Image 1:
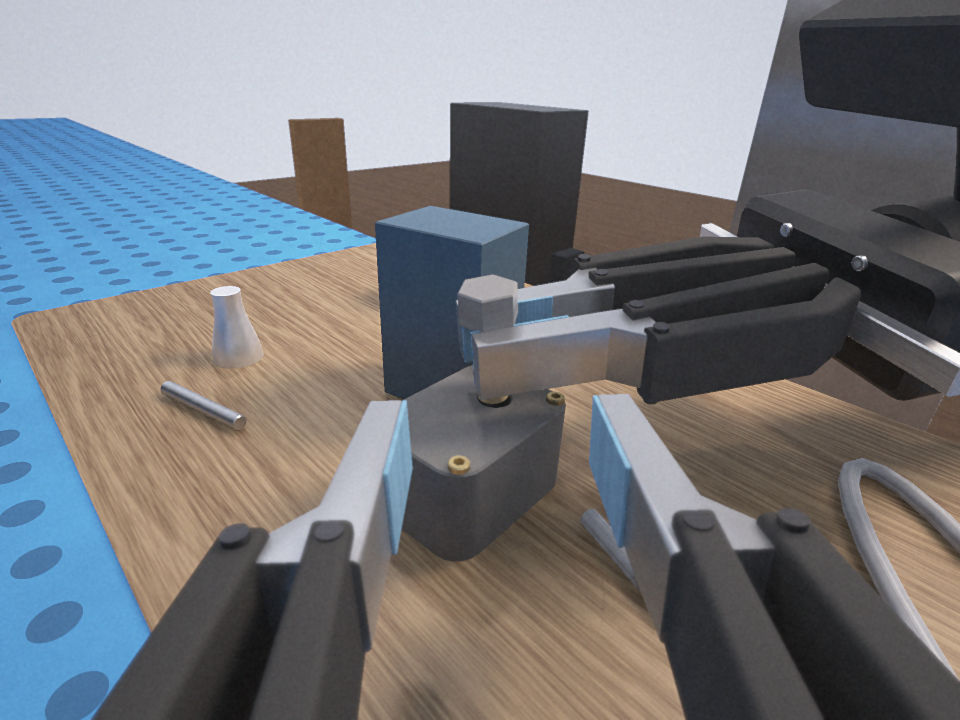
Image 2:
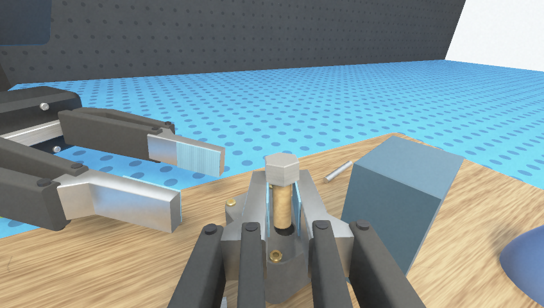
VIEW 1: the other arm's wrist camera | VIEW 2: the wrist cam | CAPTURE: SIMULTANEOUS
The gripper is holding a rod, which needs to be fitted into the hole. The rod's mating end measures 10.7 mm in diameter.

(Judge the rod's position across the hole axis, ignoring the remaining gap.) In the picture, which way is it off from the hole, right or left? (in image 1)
left
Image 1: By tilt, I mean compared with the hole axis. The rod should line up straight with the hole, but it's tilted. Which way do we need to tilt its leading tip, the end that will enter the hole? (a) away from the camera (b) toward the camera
b
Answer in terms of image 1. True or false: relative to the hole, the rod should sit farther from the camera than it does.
True
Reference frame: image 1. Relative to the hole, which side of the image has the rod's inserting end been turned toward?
Right
